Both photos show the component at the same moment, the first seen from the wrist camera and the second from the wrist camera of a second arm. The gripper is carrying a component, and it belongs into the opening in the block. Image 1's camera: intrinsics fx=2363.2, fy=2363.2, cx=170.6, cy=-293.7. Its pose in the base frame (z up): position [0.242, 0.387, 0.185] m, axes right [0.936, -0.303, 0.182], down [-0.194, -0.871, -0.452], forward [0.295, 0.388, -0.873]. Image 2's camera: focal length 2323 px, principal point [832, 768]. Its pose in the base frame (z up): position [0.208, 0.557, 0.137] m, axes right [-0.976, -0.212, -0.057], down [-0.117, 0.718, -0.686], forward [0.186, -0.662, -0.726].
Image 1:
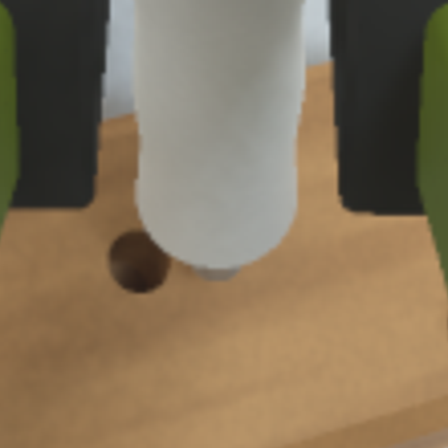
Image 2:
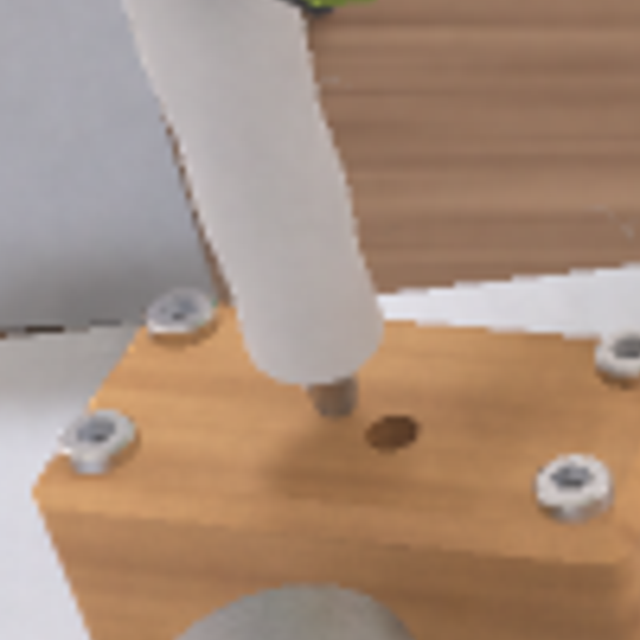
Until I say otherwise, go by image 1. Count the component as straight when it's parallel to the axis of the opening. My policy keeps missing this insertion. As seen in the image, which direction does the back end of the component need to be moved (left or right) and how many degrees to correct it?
Right, 11 degrees
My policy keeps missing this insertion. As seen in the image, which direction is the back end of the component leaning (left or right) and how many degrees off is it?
Left, 11 degrees
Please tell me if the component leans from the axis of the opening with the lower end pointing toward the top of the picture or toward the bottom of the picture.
Down
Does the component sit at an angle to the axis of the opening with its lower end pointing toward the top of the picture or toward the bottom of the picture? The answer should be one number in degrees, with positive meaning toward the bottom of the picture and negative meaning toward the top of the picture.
12
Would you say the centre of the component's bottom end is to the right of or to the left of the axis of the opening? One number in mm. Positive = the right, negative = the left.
5.3
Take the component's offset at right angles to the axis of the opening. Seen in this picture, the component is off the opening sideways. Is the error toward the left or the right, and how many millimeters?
Toward the right, 5.3 mm
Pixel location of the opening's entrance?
[139, 261]
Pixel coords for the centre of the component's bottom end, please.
[216, 257]
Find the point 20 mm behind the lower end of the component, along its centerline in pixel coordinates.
[217, 114]
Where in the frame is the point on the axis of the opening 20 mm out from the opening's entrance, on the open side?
[192, 184]
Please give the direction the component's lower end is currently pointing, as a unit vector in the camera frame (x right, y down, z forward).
[0.01, 0.64, 0.77]
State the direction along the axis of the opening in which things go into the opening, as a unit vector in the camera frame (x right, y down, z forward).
[-0.18, 0.45, 0.87]
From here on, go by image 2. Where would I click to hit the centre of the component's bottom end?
[336, 399]
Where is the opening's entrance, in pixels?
[392, 432]
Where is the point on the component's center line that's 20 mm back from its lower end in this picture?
[285, 239]
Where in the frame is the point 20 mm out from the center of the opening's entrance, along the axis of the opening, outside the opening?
[341, 224]
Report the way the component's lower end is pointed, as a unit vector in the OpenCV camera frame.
[0.00, 0.46, 0.89]
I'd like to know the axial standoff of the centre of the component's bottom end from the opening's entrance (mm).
1.7
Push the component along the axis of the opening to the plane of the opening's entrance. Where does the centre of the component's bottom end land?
[341, 416]
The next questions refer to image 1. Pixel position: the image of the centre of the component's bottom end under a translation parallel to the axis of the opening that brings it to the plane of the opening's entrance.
[211, 263]
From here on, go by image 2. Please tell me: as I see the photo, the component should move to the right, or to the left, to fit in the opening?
To the right
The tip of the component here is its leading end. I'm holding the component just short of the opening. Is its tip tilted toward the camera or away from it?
Away from the camera.
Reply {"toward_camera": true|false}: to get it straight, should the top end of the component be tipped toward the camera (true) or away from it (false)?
{"toward_camera": false}
